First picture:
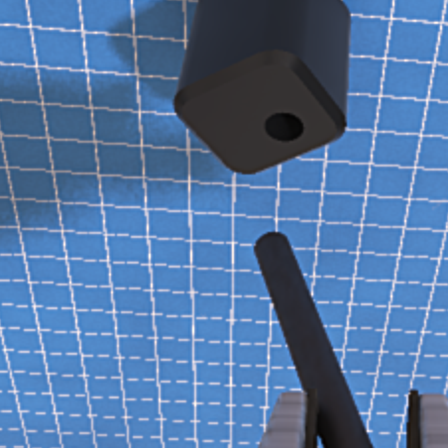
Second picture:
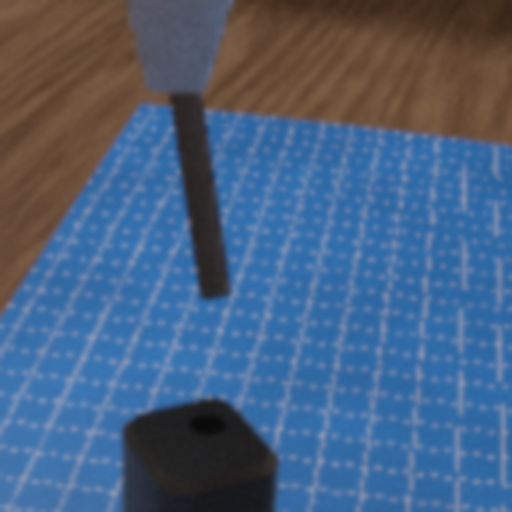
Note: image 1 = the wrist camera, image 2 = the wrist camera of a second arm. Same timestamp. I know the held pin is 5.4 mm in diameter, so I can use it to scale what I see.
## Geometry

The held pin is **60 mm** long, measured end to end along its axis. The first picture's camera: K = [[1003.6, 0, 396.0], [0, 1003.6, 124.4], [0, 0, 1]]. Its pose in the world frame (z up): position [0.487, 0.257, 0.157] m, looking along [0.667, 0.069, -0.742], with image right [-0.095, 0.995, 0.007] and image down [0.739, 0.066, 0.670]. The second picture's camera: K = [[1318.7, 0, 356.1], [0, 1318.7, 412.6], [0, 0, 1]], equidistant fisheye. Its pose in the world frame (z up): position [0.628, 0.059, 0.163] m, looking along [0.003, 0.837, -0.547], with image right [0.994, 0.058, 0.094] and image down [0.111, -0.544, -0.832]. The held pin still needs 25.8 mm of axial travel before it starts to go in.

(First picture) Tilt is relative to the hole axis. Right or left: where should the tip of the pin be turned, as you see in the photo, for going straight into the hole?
right
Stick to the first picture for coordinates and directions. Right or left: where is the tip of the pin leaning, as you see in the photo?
left
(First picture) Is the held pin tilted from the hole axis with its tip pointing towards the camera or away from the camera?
Away
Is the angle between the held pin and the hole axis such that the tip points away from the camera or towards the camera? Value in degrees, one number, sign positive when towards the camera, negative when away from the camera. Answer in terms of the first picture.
-15
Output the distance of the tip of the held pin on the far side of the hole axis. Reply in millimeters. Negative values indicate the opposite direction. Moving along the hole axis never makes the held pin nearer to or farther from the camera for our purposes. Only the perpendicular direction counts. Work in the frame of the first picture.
0.5
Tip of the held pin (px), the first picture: (271, 245)
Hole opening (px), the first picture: (284, 127)
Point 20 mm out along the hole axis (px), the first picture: (274, 214)
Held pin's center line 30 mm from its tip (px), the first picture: (322, 380)
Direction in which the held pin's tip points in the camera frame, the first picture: [-0.32, -0.47, 0.83]
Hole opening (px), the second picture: (207, 424)
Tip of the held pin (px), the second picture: (216, 296)
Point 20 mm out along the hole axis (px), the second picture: (211, 326)
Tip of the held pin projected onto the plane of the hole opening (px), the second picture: (210, 425)
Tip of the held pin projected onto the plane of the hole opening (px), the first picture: (284, 129)
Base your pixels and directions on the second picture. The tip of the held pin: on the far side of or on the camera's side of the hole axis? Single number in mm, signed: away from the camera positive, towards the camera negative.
0.0
